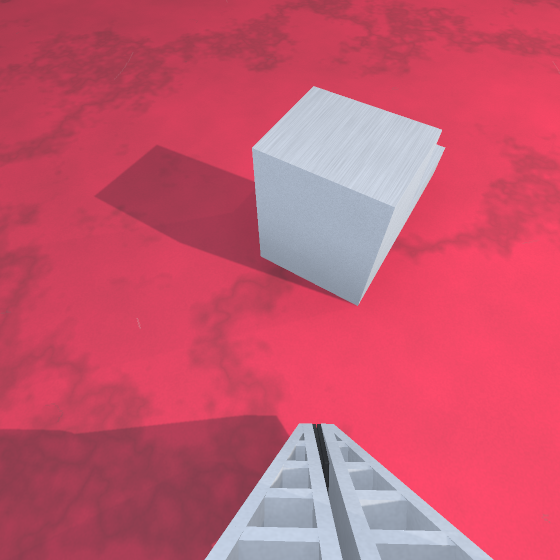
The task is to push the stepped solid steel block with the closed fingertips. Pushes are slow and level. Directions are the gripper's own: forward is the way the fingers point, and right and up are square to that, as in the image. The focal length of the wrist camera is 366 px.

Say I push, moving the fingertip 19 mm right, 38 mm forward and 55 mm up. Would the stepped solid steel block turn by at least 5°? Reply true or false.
true

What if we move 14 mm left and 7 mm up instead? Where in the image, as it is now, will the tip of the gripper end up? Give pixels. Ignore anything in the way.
[270, 424]

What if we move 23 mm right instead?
[395, 451]
